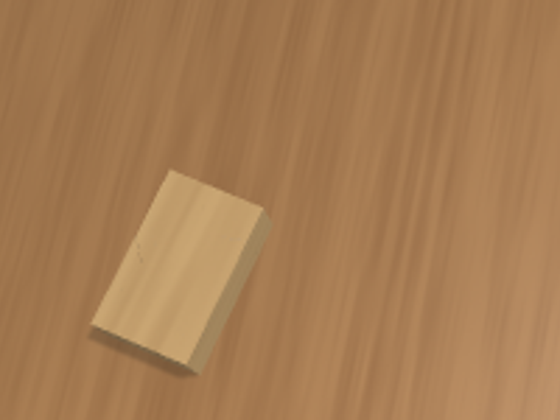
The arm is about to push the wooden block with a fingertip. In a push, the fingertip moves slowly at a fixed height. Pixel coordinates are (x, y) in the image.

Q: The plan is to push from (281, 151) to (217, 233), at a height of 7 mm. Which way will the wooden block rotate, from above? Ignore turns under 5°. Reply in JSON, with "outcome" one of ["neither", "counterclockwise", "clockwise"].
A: {"outcome": "neither"}

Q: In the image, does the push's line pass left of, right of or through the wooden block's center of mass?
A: Through it

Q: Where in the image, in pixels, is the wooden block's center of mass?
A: (185, 272)

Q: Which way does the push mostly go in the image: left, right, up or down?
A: down
